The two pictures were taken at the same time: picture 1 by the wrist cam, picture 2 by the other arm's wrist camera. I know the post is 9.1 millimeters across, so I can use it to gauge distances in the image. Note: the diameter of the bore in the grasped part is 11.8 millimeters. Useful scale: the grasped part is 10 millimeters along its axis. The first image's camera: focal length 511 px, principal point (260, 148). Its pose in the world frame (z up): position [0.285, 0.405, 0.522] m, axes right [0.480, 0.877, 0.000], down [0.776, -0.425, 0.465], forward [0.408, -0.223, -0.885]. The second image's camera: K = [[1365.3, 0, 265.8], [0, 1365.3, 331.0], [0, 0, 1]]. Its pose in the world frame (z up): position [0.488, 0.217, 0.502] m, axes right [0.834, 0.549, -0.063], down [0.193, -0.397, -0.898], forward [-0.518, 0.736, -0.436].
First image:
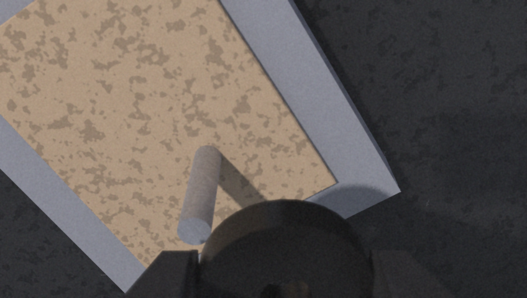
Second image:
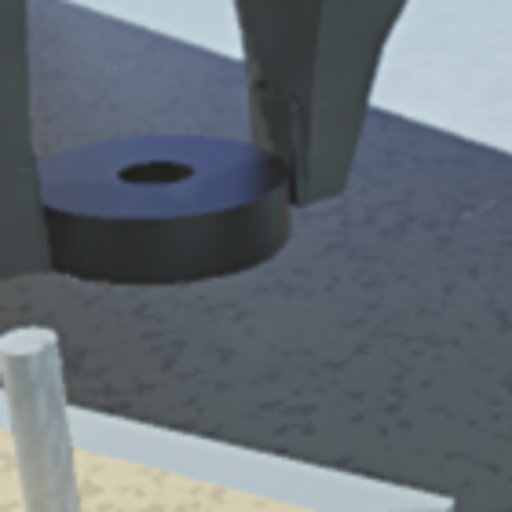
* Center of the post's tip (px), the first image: (194, 231)
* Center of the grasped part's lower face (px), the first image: (281, 267)
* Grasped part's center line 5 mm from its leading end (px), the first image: (283, 281)
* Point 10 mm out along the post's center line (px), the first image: (189, 256)
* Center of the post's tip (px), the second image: (26, 341)
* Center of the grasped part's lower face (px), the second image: (159, 237)
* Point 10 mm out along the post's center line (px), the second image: (17, 281)
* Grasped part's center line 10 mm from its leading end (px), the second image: (156, 175)
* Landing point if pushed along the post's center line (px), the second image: (167, 307)
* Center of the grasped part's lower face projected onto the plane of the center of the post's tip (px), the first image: (280, 236)
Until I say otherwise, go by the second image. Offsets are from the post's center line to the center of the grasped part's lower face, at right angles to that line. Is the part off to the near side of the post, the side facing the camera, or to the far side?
far
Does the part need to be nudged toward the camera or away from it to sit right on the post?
Toward it
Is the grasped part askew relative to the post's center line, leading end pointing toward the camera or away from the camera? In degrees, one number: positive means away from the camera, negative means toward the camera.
-0.9
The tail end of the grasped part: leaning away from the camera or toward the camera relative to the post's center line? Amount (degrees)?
Away, 0.9 degrees
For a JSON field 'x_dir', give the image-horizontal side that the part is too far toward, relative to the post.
right
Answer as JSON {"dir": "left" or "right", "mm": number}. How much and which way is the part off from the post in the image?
{"dir": "right", "mm": 22.3}
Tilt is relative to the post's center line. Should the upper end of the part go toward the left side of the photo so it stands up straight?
Yes
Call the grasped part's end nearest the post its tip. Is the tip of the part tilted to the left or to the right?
The tip is tilted to the left.
